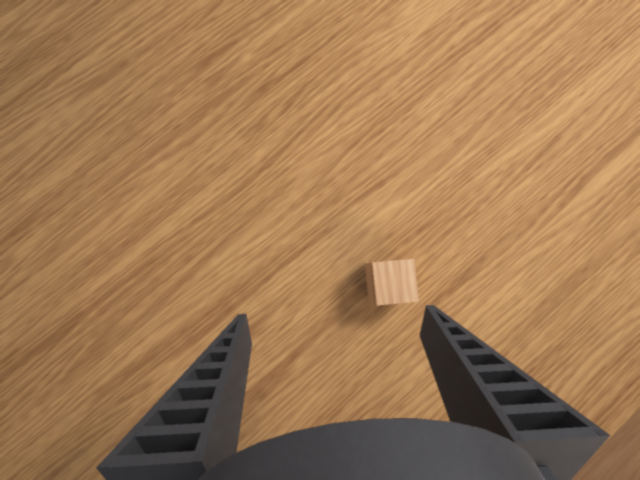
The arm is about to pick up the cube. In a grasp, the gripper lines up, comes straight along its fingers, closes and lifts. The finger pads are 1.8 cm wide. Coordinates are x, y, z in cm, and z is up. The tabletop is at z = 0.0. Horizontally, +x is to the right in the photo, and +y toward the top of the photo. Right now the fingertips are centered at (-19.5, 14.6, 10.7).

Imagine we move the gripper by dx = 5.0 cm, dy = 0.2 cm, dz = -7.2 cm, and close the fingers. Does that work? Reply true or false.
false

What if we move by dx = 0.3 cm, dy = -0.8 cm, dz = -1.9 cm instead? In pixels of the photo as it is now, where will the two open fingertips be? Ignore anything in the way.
(262, 337) and (413, 330)

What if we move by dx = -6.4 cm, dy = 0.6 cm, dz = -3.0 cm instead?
(136, 306) and (279, 299)

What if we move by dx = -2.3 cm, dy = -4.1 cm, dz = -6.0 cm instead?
(229, 377) and (350, 370)

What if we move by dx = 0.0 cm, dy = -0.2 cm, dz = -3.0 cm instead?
(261, 321) and (401, 315)
